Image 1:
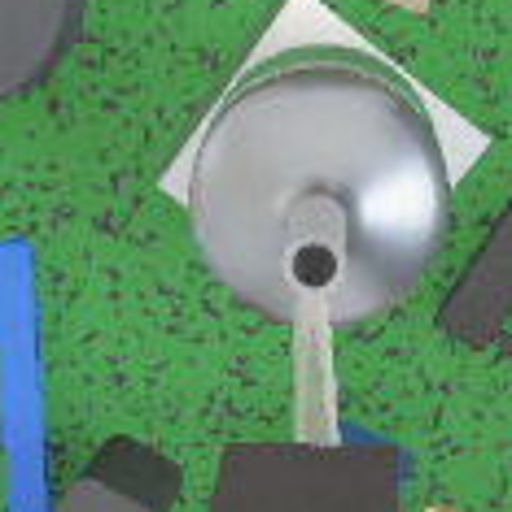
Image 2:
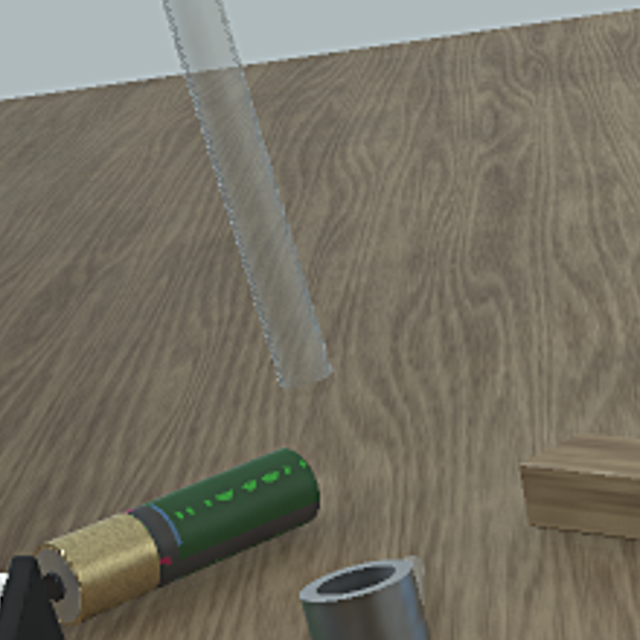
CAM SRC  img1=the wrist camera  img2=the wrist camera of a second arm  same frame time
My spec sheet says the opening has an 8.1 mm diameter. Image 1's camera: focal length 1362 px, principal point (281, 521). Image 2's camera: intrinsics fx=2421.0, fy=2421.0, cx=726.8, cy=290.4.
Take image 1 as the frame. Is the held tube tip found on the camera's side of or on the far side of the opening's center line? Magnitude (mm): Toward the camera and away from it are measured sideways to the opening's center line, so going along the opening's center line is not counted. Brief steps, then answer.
Image 1: tip at (311, 308), opening at (314, 266)
Image 2: tip at (306, 378), opening at (356, 580)
Let g be the gap along the axis, d the offset away from image 1's camera, and s the offset to the right in image 1
s ≈ 0.1 mm
In image 1 it looks 6.9 mm out along the axis: 0.27 g + 0.96 d = 6.9
In image 2 it looks 20.4 mm out along the axis: 0.97 g + 0.25 d + 0.06 s = 20.4
Solving: g = 20.7 mm, d = 1.4 mm
Answer: far side, 1.4 mm

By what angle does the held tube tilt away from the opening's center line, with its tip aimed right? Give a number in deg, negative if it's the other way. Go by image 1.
-1

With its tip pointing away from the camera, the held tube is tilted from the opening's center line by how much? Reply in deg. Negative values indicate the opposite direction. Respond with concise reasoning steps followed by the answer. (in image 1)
If it were straight, the held tube would be seen about 17° from end-on
It's seen about 14° from end-on
Its back end leans 17 - 14 = 3° towards the camera, so its tip points away from the camera
Answer: 3

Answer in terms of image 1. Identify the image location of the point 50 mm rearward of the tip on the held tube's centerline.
(315, 399)

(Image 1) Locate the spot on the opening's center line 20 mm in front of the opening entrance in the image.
(312, 298)

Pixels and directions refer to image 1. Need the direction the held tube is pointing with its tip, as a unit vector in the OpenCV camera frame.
[0.01, -0.39, 0.92]

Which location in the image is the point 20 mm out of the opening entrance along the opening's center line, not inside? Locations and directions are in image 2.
(306, 388)

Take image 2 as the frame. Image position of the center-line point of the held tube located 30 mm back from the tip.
(217, 84)

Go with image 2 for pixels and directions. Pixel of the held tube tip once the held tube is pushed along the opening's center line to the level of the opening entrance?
(357, 576)

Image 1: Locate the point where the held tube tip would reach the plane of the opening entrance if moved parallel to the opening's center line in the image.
(314, 273)
